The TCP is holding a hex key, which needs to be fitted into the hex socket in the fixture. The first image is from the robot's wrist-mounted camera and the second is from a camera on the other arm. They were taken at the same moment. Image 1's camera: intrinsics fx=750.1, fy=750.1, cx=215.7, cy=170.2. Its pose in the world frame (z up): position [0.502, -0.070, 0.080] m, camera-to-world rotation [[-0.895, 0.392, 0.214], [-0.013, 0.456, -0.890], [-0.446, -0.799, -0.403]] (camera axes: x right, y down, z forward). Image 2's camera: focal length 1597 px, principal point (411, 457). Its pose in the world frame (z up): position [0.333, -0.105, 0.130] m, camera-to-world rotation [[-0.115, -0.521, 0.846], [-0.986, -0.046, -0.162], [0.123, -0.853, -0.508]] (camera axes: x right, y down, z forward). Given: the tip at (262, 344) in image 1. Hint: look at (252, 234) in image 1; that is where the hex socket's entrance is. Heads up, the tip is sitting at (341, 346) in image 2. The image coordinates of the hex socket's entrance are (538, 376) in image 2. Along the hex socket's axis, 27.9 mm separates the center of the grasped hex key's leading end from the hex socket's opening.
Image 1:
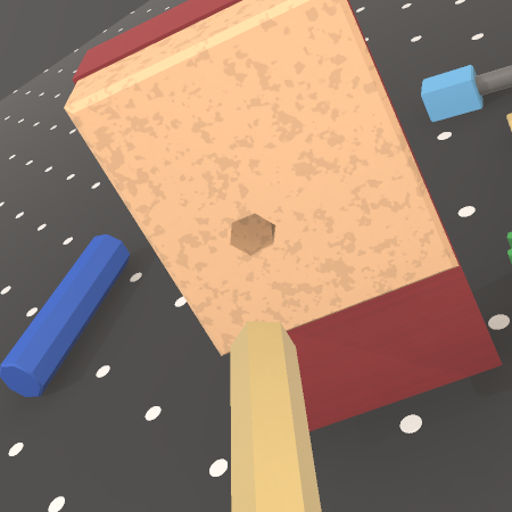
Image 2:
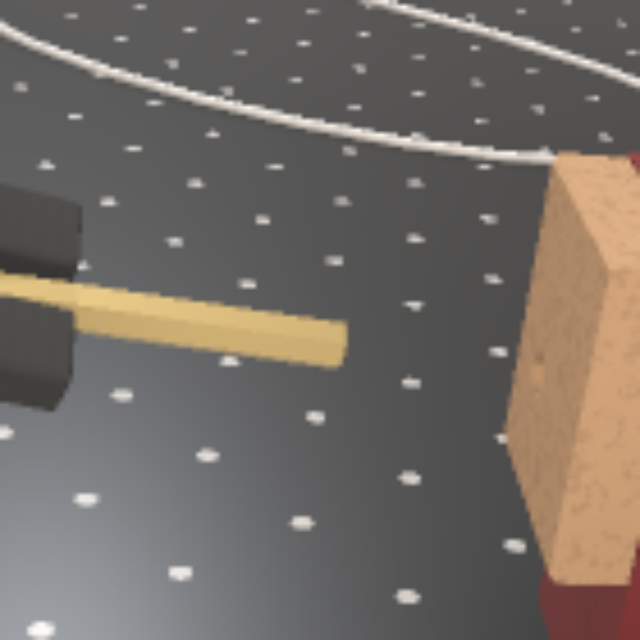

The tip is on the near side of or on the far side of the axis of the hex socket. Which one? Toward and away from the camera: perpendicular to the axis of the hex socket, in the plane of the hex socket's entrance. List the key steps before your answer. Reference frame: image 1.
Image 1: tip at (262, 344), hex socket at (252, 234)
Image 2: tip at (341, 346), hex socket at (538, 376)
Let g be the gap along the axis, d the offset away from image 1's camera, and s the offset to the right in image 1
s ≈ 0.4 mm
In image 1 it looks 11.2 mm out along the axis: 0.53 g + 0.85 d = 11.2
In image 2 it looks 26.3 mm out along the axis: 0.97 g + 0.18 d - 0.15 s = 26.3
Solving: g = 28.0 mm, d = -4.3 mm
Answer: near side
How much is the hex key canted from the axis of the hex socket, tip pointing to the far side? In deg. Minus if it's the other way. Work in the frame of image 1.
8
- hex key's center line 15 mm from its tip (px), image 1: (270, 443)
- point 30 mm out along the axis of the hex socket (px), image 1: (261, 391)
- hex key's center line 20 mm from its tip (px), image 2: (192, 325)
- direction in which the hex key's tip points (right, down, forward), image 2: [0.95, 0.12, 0.28]
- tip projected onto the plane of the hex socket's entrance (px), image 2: (545, 358)
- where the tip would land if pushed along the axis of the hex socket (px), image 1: (254, 207)
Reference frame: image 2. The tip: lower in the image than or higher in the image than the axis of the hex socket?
higher
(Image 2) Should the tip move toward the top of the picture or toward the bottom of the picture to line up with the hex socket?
down
